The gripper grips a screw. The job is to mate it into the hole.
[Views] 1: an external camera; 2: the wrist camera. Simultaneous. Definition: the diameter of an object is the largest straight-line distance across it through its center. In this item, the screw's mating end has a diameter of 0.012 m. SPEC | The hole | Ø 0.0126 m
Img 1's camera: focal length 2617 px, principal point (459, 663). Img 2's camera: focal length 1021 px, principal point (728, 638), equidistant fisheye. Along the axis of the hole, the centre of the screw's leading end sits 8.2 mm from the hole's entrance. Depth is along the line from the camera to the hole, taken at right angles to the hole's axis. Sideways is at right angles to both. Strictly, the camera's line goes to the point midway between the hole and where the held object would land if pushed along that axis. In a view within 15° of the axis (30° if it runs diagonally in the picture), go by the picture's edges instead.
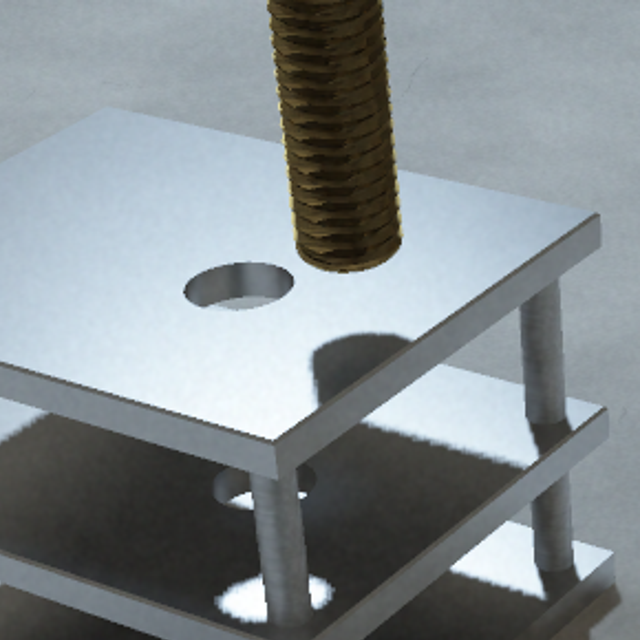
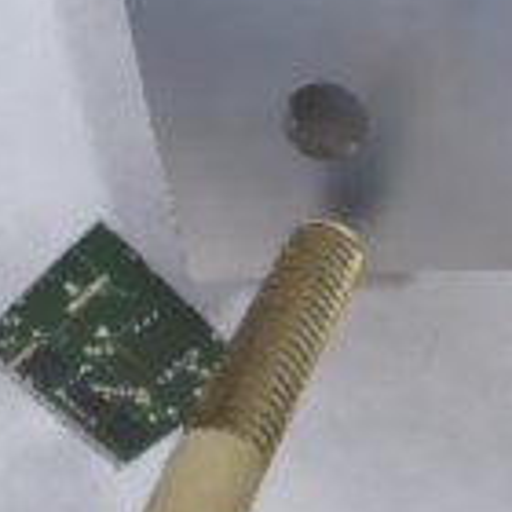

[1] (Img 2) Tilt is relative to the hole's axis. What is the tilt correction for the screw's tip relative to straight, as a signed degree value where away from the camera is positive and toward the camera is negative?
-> +8°
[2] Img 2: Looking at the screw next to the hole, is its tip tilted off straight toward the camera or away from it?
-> Its tip is tilted off toward the camera.
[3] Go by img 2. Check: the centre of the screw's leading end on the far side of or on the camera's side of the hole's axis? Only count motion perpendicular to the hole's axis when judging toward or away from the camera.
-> far side
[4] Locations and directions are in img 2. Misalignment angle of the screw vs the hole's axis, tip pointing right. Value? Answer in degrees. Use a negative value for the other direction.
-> 3
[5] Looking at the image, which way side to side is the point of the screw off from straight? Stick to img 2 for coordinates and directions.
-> Right
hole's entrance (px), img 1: (238, 286)
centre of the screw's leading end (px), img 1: (349, 245)
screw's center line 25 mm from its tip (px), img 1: (328, 36)
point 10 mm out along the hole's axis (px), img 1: (228, 204)
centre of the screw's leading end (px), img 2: (327, 250)
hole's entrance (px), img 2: (324, 122)
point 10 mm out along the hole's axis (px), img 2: (304, 155)
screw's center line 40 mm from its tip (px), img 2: (218, 464)
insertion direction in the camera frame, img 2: [-0.04, -0.81, 0.59]
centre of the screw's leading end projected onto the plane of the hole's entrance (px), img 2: (342, 220)
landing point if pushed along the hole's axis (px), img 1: (356, 314)
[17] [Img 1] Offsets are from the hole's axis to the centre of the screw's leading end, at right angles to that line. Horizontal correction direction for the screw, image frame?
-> left
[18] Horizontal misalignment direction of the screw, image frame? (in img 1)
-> right
